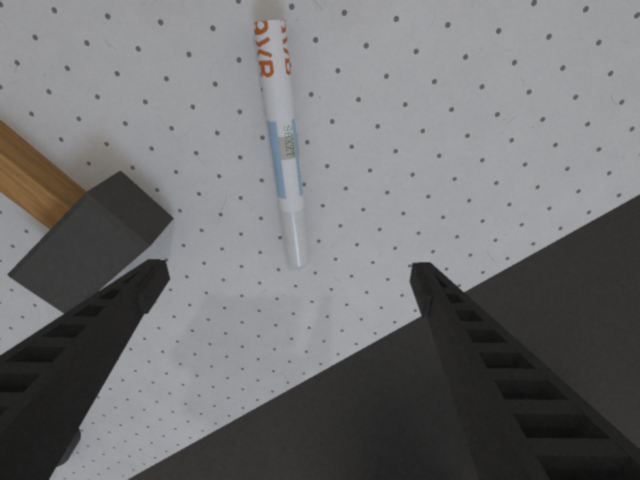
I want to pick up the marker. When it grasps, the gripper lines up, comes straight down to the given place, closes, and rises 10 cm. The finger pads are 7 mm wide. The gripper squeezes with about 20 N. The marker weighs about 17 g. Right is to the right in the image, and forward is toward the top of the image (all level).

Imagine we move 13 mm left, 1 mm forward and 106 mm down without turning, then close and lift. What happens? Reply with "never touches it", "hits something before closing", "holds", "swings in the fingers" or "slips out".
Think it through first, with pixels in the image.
Open fingertips: (216, 162) and (347, 163)
Their height above the table: 18 mm
Way in: clear.
Between the pads: nothing. They close 2 mm short of it.
Answer: never touches it

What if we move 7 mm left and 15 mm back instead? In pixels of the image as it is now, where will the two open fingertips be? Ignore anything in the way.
(156, 307) and (382, 310)

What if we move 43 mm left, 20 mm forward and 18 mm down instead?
(44, 185) and (272, 187)

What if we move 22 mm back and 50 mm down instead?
(220, 247) and (381, 249)

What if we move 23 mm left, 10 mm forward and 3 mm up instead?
(77, 244) and (335, 247)

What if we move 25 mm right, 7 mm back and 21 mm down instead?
(261, 254) and (463, 256)

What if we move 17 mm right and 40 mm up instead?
(174, 376) and (531, 381)

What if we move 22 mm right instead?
(240, 269) and (482, 272)

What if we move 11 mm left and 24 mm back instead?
(151, 328) and (369, 330)
